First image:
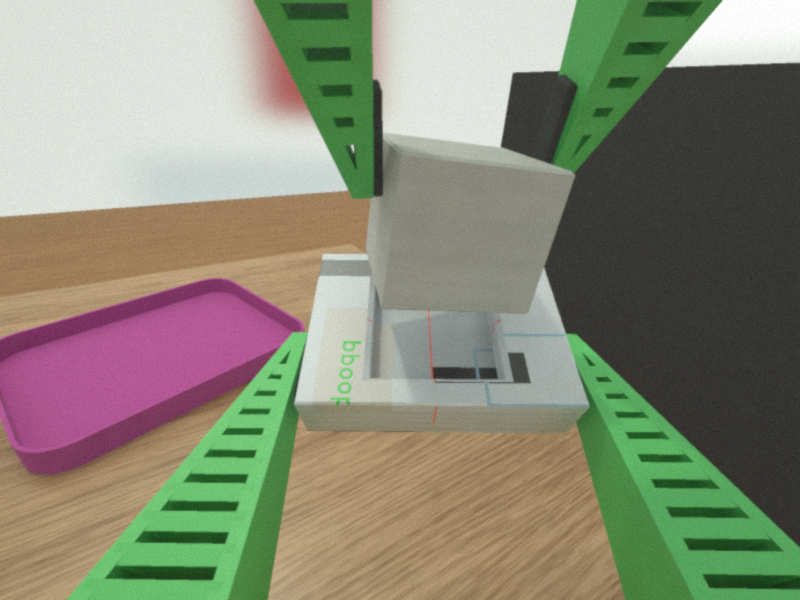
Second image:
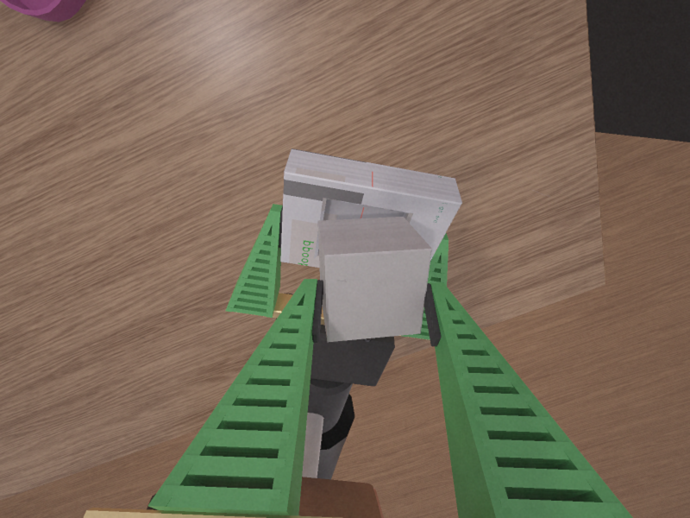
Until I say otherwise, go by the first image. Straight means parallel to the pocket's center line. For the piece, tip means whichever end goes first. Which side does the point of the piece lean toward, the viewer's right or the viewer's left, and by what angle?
The viewer's left, 4°

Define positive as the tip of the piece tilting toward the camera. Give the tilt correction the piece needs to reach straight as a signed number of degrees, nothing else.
-23

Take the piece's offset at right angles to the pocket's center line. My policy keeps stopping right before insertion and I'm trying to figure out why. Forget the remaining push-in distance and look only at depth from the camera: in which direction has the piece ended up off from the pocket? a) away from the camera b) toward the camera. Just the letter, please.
a

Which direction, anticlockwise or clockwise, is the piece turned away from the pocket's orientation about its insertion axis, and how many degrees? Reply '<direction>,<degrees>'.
anticlockwise,9

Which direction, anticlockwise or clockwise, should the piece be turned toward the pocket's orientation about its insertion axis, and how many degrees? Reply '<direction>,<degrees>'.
clockwise,9
